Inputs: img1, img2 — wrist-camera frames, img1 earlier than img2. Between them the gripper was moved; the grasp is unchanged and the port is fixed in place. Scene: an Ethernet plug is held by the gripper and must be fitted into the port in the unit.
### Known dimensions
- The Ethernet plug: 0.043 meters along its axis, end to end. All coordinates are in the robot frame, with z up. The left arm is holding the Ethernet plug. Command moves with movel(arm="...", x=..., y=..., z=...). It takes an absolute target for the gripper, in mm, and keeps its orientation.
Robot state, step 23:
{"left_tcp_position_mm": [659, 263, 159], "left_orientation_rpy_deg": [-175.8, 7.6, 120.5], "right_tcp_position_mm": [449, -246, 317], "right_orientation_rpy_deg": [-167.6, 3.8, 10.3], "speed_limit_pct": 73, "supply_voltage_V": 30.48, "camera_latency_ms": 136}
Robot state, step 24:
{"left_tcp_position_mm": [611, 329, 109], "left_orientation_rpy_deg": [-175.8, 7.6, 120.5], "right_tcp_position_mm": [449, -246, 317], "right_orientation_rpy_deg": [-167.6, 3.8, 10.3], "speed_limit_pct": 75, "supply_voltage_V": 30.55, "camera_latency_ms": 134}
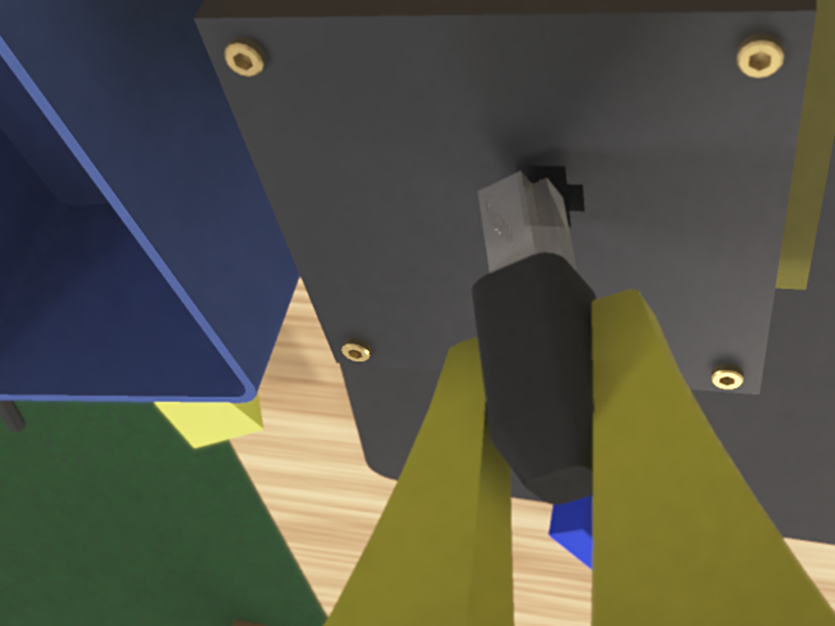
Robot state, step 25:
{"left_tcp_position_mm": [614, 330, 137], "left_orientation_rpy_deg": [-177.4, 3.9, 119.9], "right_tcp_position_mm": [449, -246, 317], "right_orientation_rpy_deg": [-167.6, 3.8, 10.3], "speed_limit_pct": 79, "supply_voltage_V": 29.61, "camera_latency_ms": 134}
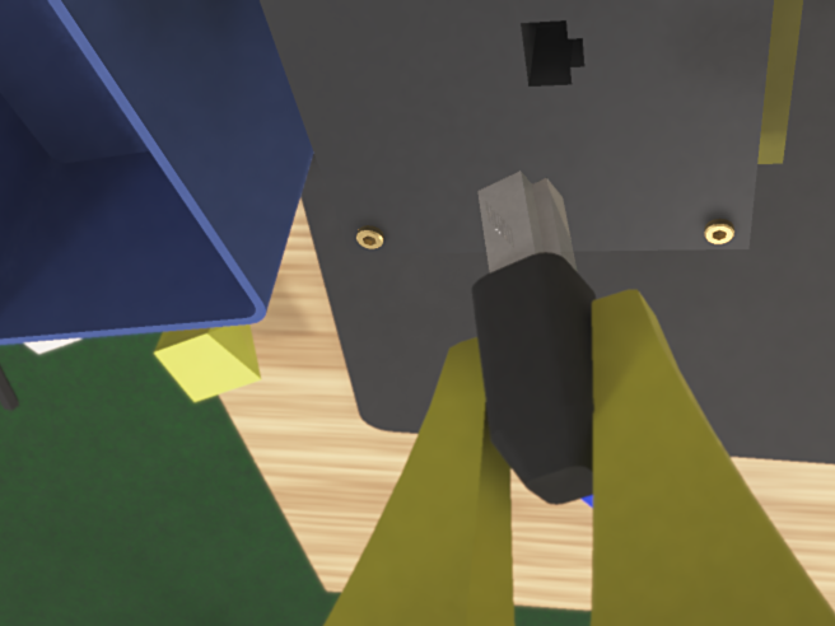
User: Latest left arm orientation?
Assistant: [-177.4, 3.9, 119.9]
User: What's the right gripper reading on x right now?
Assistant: 449 mm
